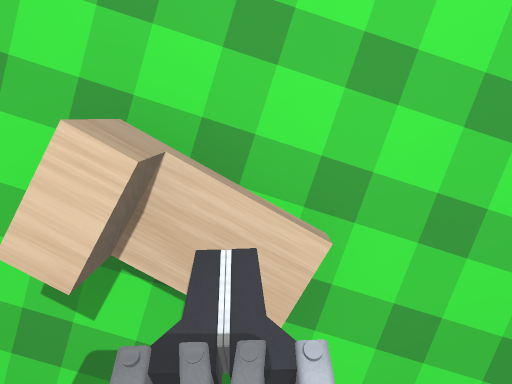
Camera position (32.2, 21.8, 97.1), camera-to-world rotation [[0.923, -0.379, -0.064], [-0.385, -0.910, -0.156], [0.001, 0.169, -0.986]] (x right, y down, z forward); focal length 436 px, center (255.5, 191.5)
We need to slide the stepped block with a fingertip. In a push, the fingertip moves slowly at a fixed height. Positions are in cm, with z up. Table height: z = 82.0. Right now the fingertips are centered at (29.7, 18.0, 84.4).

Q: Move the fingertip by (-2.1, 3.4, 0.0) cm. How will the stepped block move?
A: It slides along with almost no turn.
